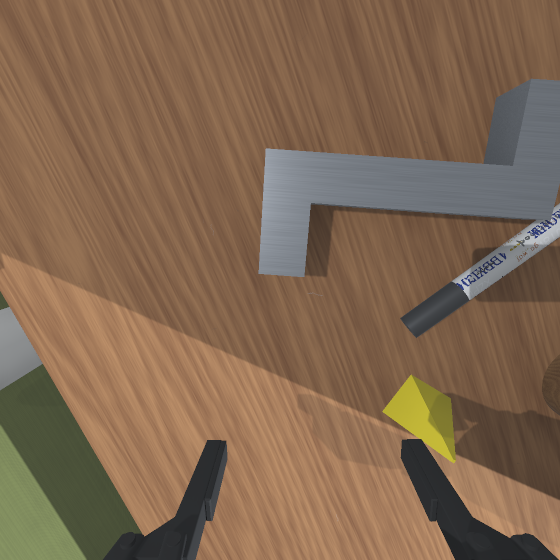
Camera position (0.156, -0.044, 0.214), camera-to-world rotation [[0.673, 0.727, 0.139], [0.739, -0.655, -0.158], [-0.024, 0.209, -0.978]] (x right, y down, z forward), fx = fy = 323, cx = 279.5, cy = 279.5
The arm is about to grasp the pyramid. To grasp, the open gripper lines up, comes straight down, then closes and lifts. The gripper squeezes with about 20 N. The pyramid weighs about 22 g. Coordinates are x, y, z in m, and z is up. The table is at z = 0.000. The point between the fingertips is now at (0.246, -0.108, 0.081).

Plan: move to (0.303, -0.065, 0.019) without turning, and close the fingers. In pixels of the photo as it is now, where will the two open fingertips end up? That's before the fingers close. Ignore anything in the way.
(349, 400) and (474, 399)

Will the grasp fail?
Yes.

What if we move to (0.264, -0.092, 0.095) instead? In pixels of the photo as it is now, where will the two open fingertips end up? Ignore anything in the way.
(276, 477) and (468, 476)

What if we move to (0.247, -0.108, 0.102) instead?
(218, 486) and (419, 486)

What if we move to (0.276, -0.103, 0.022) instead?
(280, 409) and (405, 408)

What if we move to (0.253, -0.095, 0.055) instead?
(261, 409) and (411, 408)

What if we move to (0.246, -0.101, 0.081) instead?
(238, 440) and (413, 439)

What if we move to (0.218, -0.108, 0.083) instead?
(184, 412) and (364, 411)

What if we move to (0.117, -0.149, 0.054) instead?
(8, 294) and (164, 291)

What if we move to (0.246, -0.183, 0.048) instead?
(149, 480) and (283, 480)
